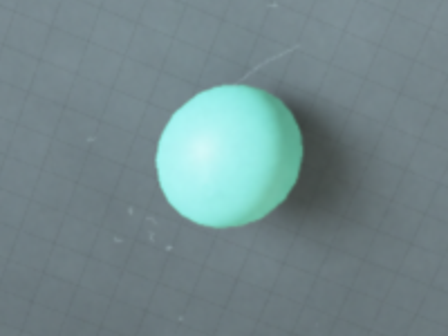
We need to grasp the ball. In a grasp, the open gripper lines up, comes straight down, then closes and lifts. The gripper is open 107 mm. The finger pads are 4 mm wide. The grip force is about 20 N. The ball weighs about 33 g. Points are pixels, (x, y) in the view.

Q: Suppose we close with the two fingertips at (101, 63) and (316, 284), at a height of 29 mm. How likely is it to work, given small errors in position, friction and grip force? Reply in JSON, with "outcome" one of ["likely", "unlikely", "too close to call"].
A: {"outcome": "too close to call"}
